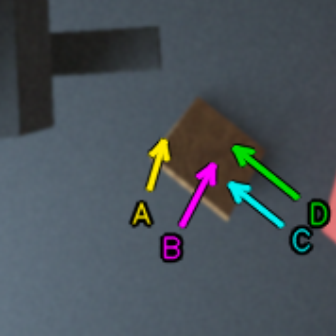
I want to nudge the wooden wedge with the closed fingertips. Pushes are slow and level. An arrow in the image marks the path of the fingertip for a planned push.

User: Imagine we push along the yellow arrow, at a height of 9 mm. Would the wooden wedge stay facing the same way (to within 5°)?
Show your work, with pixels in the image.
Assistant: The push goes from (149, 188) to (163, 142).
In the image, it goes mostly up.
The center of mass is at (203, 162).
The push's line passes left of the center of mass.
Pushing up, left of the center of mass, turns it clockwise.
Answer: No
